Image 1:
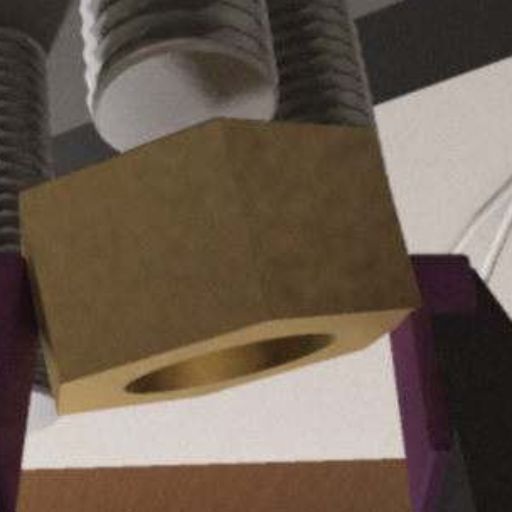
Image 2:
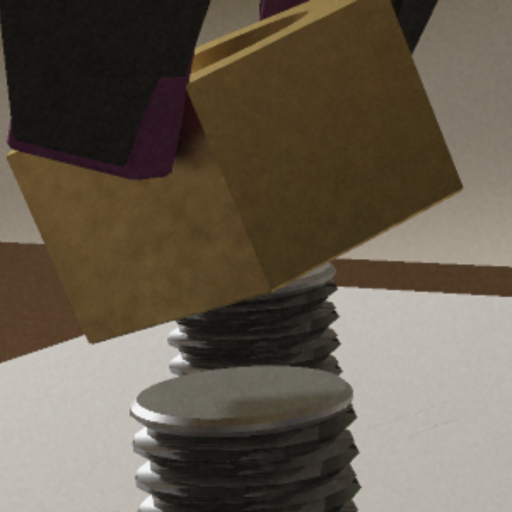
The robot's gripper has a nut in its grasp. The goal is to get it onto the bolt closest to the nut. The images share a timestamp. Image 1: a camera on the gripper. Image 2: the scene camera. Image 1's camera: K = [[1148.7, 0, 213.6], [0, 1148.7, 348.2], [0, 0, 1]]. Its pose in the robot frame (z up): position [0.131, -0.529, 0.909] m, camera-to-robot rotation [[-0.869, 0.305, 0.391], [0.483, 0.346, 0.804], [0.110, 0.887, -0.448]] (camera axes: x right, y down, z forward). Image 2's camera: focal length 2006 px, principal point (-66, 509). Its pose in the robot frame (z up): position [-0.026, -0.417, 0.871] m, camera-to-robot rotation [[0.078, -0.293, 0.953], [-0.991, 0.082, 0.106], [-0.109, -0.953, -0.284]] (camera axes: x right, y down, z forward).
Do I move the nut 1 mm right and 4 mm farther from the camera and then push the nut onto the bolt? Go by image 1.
Not yet. Tilt the nut's rear end 7° left and 17° closer to the camera, pivoting on its leading end. Then make that move, and slide it straight on.
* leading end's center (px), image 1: (187, 192)
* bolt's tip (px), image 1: (186, 111)
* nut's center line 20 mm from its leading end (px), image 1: (229, 361)
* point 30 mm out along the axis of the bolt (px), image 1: (212, 326)
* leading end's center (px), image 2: (272, 250)
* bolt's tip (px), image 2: (240, 391)
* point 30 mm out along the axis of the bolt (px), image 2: (220, 100)
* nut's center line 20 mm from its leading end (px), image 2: (195, 66)
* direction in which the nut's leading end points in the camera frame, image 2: [0.42, 0.88, 0.21]
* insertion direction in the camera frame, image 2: [0.11, 0.95, 0.28]
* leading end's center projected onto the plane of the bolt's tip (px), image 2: (281, 389)
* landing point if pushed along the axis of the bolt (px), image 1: (175, 90)
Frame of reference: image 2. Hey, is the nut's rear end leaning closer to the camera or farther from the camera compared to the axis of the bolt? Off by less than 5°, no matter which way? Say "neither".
neither
